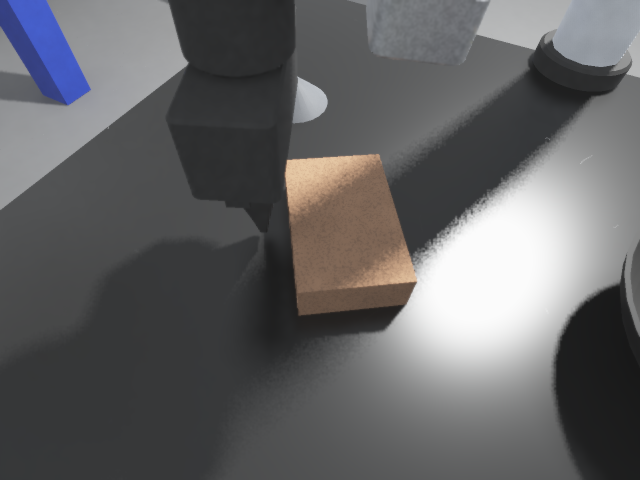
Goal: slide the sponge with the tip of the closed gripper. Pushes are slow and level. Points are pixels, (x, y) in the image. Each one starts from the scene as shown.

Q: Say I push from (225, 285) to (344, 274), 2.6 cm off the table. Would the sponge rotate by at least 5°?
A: Yes

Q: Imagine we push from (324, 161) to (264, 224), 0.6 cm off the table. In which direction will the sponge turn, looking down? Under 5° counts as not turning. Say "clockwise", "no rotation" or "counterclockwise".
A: counterclockwise

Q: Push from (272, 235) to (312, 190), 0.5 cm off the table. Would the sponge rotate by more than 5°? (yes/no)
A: yes

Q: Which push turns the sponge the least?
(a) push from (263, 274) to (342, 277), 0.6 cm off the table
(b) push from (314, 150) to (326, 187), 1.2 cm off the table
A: (b)

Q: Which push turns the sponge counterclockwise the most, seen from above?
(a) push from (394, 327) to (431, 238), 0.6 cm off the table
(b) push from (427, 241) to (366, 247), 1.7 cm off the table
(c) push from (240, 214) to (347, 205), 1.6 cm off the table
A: (a)

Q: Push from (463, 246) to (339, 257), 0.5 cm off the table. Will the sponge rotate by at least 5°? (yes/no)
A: yes

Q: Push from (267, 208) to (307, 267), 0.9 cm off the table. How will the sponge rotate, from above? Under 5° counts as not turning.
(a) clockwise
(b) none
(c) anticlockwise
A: c

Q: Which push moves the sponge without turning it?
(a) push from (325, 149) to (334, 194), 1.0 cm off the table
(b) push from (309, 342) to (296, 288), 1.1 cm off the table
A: (a)

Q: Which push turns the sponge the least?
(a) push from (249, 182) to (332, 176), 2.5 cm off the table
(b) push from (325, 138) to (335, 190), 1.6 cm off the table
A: (b)
